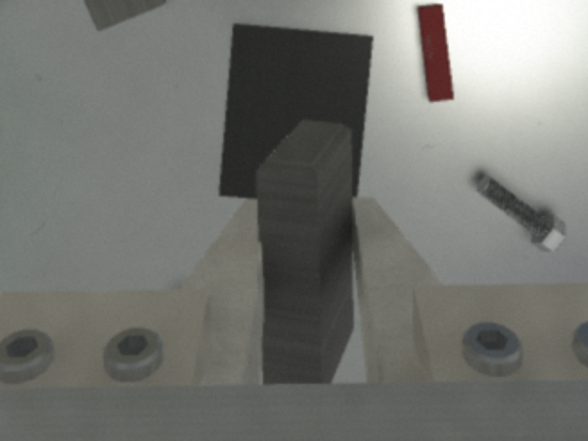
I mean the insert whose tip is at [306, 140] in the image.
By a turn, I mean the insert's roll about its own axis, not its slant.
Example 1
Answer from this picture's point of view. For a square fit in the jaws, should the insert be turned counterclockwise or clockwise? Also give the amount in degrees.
18 degrees counterclockwise

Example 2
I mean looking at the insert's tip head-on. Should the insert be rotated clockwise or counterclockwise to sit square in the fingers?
counterclockwise

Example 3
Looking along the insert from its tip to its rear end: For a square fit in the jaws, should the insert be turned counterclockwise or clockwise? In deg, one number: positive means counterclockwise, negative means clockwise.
18
